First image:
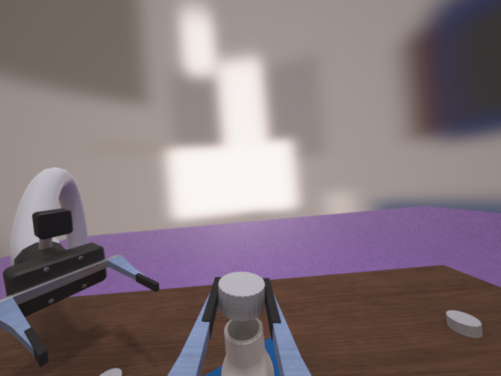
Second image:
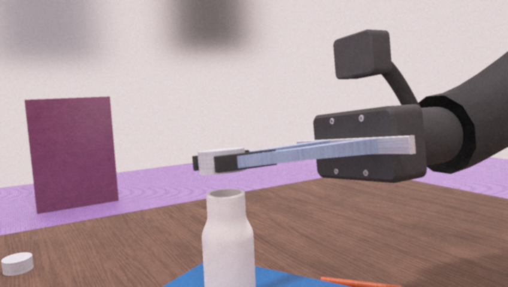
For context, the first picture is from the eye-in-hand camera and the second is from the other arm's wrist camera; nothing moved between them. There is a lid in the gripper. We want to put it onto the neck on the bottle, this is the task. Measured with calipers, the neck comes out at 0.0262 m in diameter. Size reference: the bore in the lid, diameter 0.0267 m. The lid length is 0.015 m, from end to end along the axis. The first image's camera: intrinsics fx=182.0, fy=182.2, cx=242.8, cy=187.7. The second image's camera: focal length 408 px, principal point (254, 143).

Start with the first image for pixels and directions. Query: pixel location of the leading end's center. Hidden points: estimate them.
(241, 304)
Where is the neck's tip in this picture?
(243, 327)
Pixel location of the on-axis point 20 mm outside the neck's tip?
(240, 297)
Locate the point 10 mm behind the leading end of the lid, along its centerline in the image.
(241, 289)
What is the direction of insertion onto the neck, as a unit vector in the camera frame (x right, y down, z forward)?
[0.09, 1.00, 0.00]
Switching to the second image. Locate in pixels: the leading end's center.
(223, 171)
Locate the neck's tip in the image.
(225, 192)
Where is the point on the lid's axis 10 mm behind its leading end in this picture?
(221, 156)
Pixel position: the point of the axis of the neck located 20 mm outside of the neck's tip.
(224, 163)
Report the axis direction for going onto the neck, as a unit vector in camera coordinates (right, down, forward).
[0.04, 0.99, 0.12]
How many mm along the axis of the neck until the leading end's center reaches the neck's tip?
14.9 mm
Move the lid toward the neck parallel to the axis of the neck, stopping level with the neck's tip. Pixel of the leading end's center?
(224, 193)
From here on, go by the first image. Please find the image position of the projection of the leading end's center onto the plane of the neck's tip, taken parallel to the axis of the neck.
(243, 325)
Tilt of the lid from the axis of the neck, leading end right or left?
Left
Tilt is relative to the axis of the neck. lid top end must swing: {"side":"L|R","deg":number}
{"side":"L","deg":6.2}
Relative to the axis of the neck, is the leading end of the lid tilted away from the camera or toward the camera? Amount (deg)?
1.0 deg away
